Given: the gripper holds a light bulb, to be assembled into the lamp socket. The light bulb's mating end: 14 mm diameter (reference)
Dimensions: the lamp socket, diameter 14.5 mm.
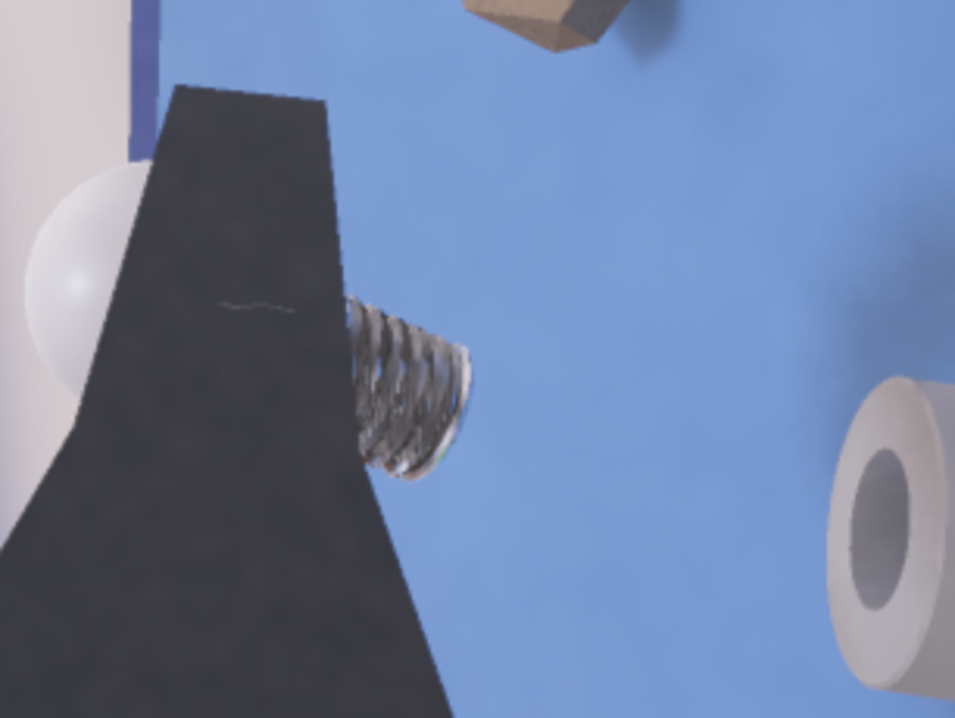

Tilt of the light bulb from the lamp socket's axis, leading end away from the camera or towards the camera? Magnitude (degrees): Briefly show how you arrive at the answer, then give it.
If it were straight, the light bulb would be seen about 85° from end-on
It's seen about 66° from end-on
Its rear end leans 85 - 66 = 19° towards the camera, so its leading end points away from the camera
So: away, 19 degrees
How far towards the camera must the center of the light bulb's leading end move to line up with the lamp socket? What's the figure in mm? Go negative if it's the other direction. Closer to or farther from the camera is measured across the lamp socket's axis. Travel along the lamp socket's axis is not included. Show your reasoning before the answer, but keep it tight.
Leading end at (436, 414), lamp socket at (878, 528)
Gap along the axis ≈ 40.8 mm
Pushed straight in, it lands at (867, 480)
Its miss has a component of 15.5 px away from the camera
Scale that way ≈ 3.98 px/mm
Offset = 15.5 / 3.98 = 3.9 mm
So: 3.9
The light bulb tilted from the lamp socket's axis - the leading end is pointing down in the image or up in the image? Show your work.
Leading end at (436, 414)
30 mm back along its center line: (147, 286)
If it were straight, that would be at (117, 366)
The difference has a component of 78.9 px up in the image
At about 11.15 px/mm, that's 78.9 / 11.15 = 7.1 mm
Its rear end leans asin(7.1 / 30) = 14° that way, so its leading end points down in the image
So: down
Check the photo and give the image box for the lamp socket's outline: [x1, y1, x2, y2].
[849, 448, 910, 610]
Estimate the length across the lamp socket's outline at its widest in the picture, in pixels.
163 px
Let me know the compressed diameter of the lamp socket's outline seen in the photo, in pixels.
59 px
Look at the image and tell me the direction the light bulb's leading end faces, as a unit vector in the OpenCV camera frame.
[0.86, 0.42, 0.30]
